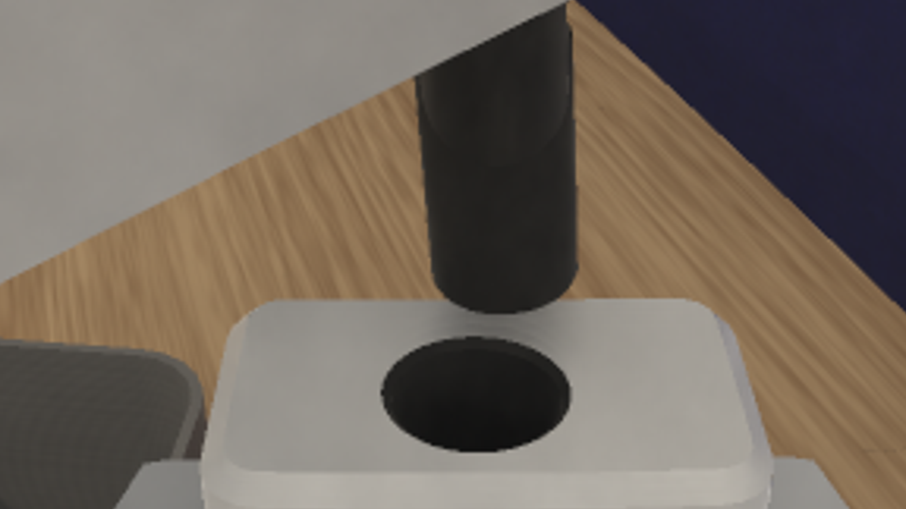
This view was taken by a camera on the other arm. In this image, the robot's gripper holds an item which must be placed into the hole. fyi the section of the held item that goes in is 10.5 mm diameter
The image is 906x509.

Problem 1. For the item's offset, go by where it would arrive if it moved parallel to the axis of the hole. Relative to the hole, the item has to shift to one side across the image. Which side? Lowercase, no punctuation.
left
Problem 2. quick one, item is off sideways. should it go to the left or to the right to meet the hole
to the left
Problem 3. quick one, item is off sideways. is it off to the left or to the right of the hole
to the right
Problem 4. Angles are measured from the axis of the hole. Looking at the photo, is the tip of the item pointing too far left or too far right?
It's pointing too far right.
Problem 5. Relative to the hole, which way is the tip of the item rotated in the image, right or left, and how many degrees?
Right, 4 degrees
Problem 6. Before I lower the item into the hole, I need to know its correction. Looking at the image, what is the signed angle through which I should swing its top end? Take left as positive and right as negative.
-4°
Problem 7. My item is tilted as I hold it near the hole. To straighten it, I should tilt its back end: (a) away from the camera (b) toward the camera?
a
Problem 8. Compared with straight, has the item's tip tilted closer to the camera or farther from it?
Farther from the camera.
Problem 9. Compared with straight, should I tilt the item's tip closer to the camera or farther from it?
Closer to the camera.
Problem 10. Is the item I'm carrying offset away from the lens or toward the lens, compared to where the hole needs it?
It's offset away from the lens.
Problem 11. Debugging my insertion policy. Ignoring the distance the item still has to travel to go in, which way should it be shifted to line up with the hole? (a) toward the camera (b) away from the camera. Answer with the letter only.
a
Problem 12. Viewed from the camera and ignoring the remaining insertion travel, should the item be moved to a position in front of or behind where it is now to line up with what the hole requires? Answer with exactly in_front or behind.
in_front
